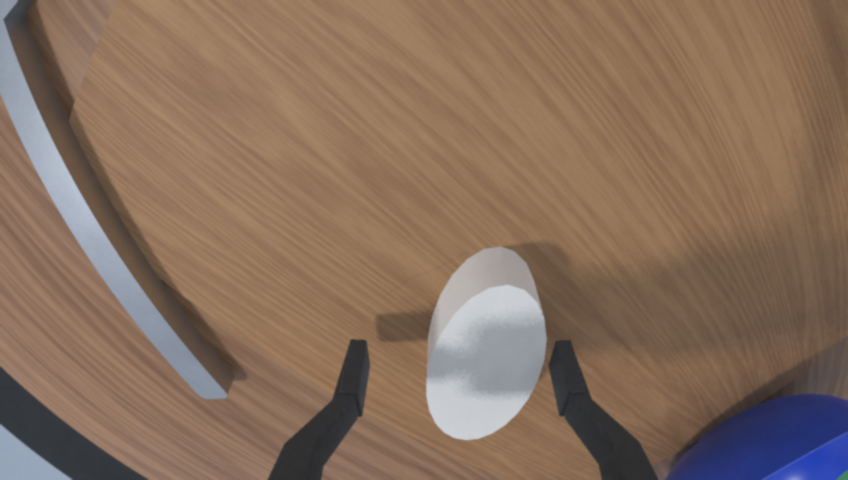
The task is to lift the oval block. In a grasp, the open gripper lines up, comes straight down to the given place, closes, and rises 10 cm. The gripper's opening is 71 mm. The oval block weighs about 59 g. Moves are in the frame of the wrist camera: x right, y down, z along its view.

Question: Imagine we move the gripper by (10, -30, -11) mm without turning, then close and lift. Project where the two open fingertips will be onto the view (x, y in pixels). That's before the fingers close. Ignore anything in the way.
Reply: (391, 278) and (589, 279)

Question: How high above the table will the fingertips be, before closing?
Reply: 5 mm

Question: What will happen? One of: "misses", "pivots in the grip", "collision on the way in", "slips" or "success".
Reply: success

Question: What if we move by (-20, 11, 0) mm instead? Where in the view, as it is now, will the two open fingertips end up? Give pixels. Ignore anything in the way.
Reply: (319, 377) and (500, 382)

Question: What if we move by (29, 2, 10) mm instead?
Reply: (443, 350) and (607, 346)

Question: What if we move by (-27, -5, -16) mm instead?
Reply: (289, 349) and (491, 356)

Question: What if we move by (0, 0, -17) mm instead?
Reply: (362, 365) and (565, 365)
